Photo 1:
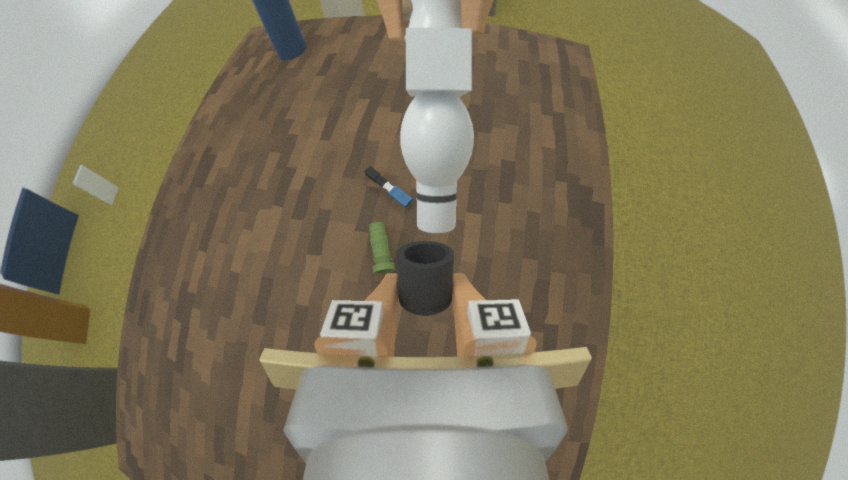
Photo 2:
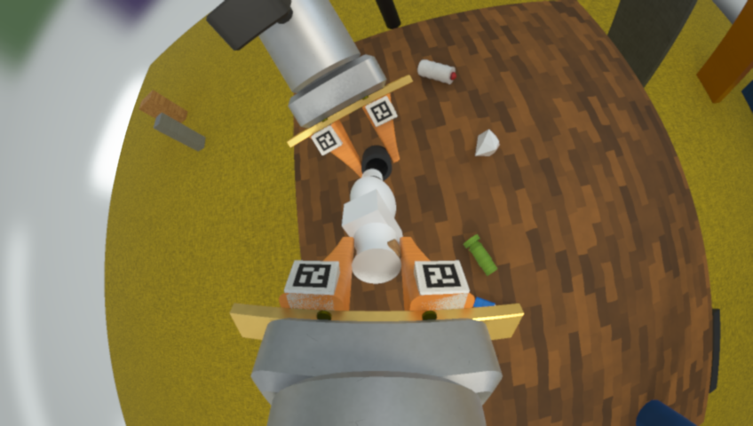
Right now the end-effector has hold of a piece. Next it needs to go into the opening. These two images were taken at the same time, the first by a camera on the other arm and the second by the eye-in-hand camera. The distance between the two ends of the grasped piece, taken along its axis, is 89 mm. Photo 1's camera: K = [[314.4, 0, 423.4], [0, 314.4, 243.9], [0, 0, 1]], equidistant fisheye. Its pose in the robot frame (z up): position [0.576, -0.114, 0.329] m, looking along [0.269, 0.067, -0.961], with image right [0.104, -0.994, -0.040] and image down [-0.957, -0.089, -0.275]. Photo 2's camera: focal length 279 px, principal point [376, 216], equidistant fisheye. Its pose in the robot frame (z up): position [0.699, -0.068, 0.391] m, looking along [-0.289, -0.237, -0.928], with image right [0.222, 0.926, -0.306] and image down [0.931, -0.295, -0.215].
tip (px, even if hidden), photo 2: [372, 178]
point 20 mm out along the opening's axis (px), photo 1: [424, 205]
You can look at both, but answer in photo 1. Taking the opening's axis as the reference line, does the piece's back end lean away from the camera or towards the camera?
away
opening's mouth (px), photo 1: [425, 253]
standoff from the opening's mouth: 11.1 mm
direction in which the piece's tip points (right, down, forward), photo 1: [0.00, 0.92, 0.39]
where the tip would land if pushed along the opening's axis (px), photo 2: [372, 172]
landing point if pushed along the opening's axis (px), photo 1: [436, 252]
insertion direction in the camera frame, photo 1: [0.01, 0.90, 0.44]
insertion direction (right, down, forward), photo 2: [-0.01, -0.53, 0.85]
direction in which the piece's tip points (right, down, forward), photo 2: [-0.04, -0.57, 0.82]
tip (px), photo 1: [436, 226]
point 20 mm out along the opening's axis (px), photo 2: [376, 179]
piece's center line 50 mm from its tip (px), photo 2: [374, 218]
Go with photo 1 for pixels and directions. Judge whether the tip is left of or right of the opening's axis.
right
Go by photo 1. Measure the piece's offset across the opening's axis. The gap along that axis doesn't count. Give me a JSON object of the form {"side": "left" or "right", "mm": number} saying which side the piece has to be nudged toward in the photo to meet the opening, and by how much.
{"side": "left", "mm": 4.3}
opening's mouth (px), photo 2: [376, 168]
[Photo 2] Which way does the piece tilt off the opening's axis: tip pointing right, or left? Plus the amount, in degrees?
left, 1 degree
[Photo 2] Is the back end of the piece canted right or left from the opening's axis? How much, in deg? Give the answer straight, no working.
right, 1 degree
